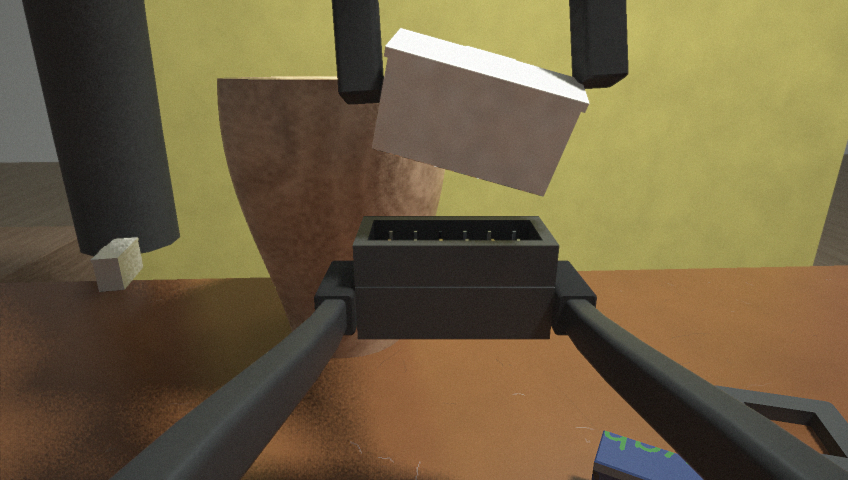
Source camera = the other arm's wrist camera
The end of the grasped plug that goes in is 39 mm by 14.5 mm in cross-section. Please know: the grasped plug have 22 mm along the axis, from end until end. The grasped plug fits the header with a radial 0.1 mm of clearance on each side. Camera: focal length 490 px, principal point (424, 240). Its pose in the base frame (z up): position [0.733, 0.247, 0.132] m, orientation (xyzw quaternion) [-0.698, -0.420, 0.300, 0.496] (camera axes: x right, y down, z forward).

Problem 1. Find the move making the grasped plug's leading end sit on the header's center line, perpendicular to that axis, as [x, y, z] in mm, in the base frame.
[1.7, -2.5, -0.1]
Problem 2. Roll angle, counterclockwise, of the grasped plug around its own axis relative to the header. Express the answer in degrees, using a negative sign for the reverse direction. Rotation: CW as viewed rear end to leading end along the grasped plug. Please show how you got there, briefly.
Across its leading end, its midline runs from (378, 135) to (542, 181)
Matched to the header, that would run from (377, 140) to (540, 176)
So it's rolled about 7° clockwise
Answer: -7
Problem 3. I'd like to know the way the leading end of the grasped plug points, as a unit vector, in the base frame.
[-0.38, -0.05, -0.93]
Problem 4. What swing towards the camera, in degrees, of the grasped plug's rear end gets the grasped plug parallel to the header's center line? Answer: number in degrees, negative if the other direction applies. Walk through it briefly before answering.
If it were straight, the grasped plug would be seen about 79° from end-on
It's seen about 64° from end-on
Its rear end leans 79 - 64 = 15° closer to the camera, so its leading end points farther from the camera
Answer: -15
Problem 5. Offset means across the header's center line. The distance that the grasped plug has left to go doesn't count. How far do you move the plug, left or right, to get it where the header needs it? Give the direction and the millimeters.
1.3 mm left
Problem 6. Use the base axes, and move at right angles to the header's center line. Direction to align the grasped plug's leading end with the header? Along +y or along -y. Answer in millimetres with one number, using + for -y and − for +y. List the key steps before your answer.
Move right ≈ -1.3 mm, along [0.53, 0.85, 0.00]
Move farther from the camera ≈ -2.7 mm, along [-0.85, 0.53, 0.03]
y: -1.3 × 0.85 + -2.7 × 0.53 = -2.5 mm
Answer: 2.5
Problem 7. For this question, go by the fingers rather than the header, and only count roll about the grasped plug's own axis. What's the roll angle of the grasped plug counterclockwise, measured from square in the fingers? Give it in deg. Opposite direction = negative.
-10
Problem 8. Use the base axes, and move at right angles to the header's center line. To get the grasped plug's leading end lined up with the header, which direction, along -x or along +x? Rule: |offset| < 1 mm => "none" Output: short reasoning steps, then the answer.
Move right ≈ -1.3 mm, along [0.53, 0.85, 0.00]
Move farther from the camera ≈ -2.7 mm, along [-0.85, 0.53, 0.03]
x: -1.3 × 0.53 + -2.7 × -0.85 = 1.6 mm
Answer: +x
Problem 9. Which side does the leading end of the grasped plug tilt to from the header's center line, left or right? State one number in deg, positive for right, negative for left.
-14
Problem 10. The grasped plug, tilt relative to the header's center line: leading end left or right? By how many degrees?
14 degrees left
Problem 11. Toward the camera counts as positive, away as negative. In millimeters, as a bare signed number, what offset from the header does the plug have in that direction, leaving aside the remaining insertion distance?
-2.7
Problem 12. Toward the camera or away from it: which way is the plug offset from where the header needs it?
Away
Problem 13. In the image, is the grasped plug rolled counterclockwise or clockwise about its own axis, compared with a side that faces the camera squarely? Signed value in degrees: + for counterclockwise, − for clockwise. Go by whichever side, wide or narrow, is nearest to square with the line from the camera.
2
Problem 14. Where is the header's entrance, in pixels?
(453, 229)
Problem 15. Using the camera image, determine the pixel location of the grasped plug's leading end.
(460, 158)
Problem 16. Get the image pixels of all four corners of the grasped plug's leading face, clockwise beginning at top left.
(385, 123), (540, 167), (543, 197), (371, 149)
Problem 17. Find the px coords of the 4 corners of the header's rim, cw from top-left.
(373, 219), (529, 219), (543, 240), (367, 240)
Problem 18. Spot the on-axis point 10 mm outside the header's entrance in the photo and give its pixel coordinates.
(454, 188)
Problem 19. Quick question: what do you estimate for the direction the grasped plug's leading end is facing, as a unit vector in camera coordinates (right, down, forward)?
[-0.22, 0.77, 0.59]
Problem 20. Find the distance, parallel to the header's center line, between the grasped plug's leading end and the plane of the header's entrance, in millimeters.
16.4 mm
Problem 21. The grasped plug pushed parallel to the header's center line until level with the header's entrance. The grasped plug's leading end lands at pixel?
(458, 225)
